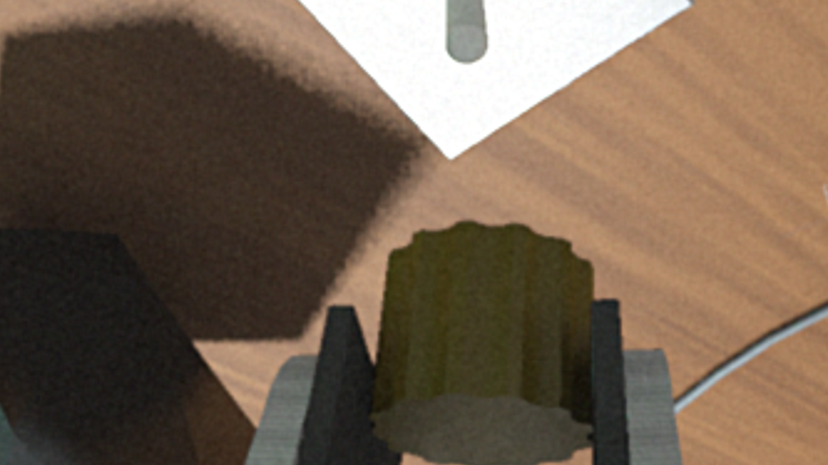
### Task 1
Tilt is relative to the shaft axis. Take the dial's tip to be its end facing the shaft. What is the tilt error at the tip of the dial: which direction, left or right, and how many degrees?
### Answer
Right, 6°
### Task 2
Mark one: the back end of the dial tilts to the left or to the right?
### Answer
left
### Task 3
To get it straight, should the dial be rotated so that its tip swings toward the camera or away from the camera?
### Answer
Away from the camera
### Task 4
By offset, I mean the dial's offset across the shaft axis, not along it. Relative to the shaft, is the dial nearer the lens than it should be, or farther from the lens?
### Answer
Farther
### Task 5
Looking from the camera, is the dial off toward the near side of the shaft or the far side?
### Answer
Far side
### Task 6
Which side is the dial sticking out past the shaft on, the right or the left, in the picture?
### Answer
right
